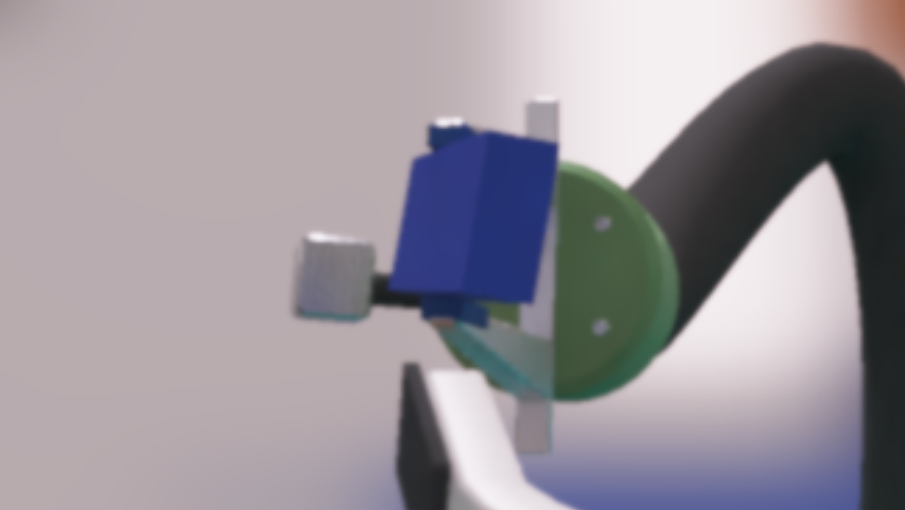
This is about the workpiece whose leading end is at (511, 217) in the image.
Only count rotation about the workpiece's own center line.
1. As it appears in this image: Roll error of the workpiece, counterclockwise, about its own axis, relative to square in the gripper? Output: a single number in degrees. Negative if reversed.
-7.1

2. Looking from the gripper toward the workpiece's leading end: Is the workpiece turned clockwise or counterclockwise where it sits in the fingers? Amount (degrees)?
counterclockwise, 7.1°

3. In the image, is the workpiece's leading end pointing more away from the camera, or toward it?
toward

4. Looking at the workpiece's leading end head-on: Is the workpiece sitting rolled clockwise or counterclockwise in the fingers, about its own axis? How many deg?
clockwise, 7.1°

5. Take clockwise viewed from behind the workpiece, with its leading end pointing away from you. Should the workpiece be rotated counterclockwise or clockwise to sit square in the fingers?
clockwise
